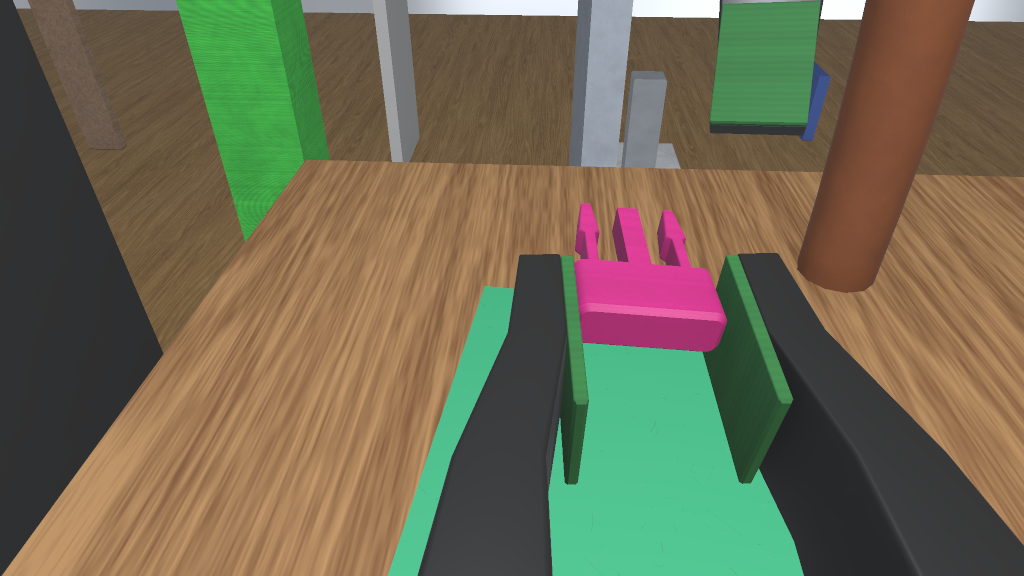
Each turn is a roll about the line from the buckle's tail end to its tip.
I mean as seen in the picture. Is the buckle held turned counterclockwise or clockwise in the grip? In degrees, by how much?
Clockwise, 5 degrees
